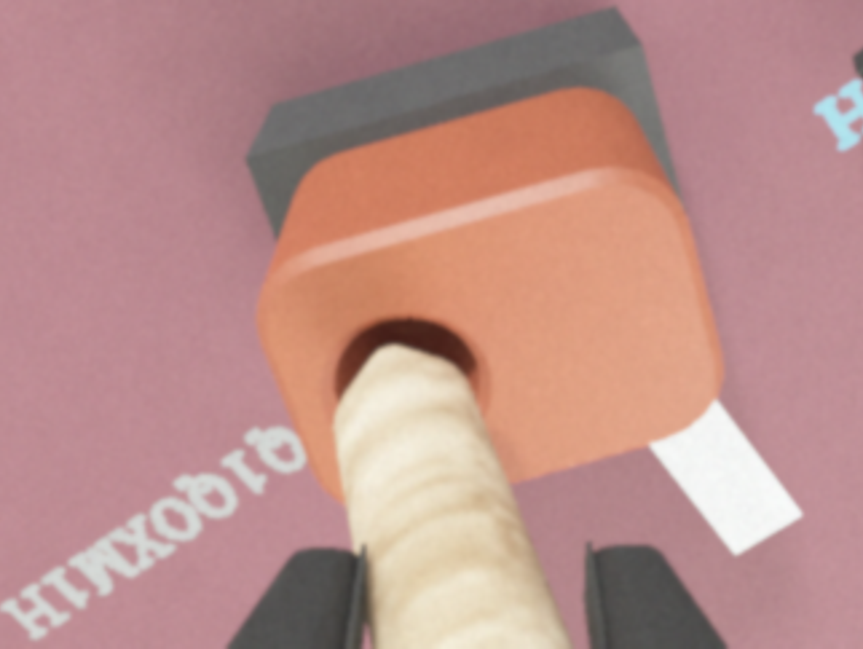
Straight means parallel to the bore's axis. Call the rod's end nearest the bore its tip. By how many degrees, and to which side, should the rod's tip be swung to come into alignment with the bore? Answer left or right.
13 degrees, right
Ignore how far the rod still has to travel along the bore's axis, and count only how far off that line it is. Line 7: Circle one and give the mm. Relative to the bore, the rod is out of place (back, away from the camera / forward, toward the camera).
Forward, toward the camera, 4 mm
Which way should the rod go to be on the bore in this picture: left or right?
right
